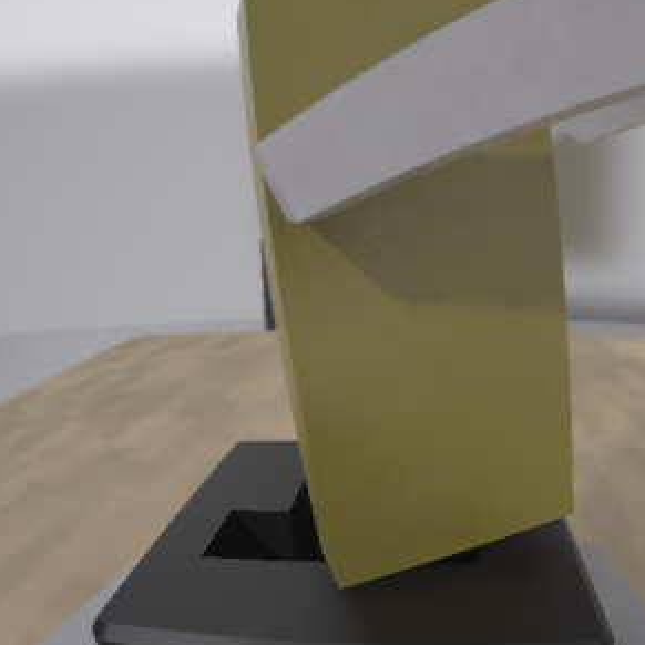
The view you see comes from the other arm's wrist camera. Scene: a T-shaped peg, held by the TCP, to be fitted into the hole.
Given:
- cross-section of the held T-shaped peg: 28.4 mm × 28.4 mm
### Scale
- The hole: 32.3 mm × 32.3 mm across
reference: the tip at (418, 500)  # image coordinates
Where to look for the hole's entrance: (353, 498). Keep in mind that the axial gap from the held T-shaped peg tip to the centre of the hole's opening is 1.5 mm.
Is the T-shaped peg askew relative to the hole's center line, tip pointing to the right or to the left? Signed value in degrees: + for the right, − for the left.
7
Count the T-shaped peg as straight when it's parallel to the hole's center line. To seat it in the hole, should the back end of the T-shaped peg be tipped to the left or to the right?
right
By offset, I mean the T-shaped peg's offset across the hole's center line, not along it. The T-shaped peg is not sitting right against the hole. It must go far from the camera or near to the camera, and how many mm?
Far from the camera, by 4 mm.
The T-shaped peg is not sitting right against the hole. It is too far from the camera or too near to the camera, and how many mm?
Too near to the camera, by 4 mm.
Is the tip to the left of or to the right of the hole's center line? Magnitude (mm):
Right, 9 mm
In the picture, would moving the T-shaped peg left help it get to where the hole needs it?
Yes
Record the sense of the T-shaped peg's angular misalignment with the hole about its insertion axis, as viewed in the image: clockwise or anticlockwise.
anticlockwise
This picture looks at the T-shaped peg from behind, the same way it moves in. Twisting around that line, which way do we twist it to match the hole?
Clockwise.
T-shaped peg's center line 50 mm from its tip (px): (365, 94)
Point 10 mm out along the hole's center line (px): (348, 429)
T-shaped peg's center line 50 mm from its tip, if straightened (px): (416, 91)
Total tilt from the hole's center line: 7°
